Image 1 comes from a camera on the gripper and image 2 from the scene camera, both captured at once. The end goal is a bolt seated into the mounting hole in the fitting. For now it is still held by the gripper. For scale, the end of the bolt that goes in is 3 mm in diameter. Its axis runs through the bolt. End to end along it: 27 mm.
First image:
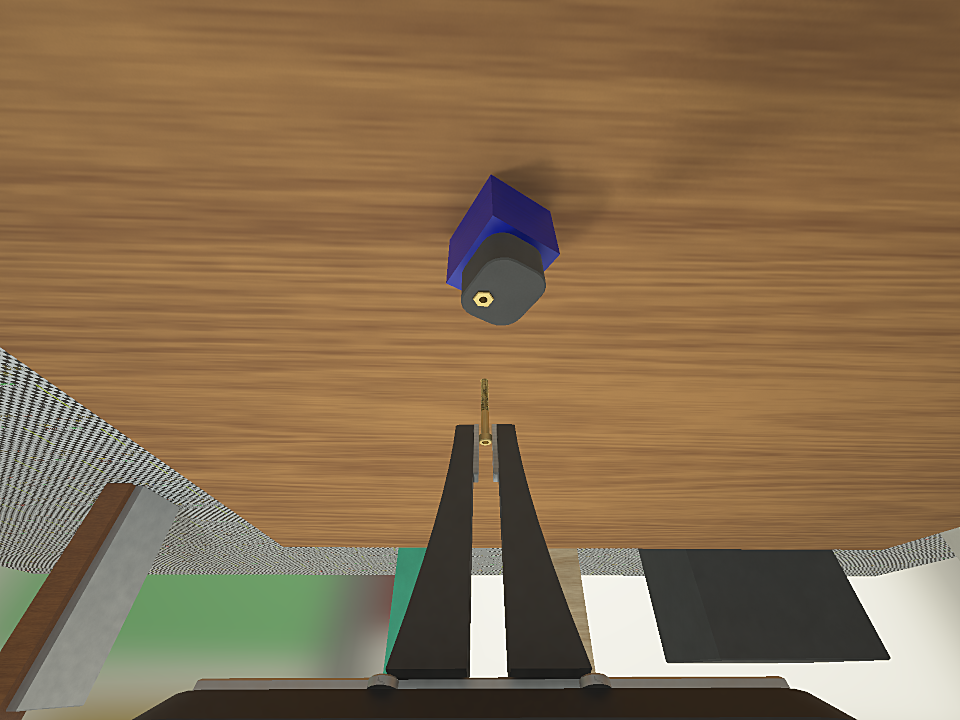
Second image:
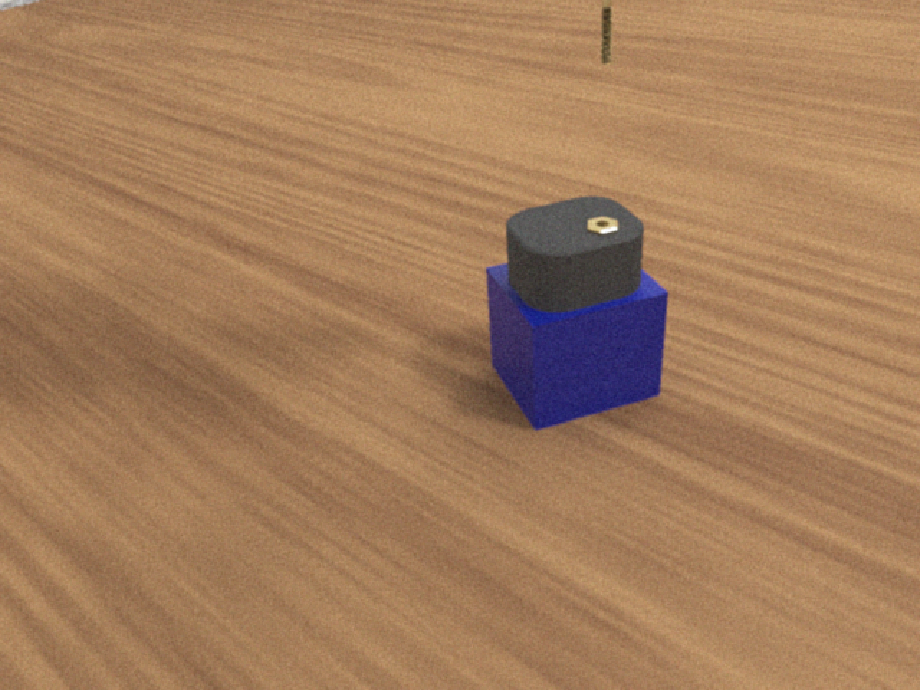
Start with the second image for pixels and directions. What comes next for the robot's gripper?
It's lined up and straight, so push it straight in.
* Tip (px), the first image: x=484, y=380
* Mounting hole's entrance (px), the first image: x=483, y=299
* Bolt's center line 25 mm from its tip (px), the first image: x=485, y=436
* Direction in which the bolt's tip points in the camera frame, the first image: [-0.01, -0.77, 0.64]
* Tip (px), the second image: x=605, y=63
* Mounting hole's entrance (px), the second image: x=602, y=223
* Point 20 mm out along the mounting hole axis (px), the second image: x=604, y=161
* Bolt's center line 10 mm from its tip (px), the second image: x=606, y=24
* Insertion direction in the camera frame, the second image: [0.07, 0.82, 0.57]
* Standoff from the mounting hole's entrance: 48 mm
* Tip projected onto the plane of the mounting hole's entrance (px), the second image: x=601, y=224
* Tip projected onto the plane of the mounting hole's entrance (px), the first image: x=483, y=299
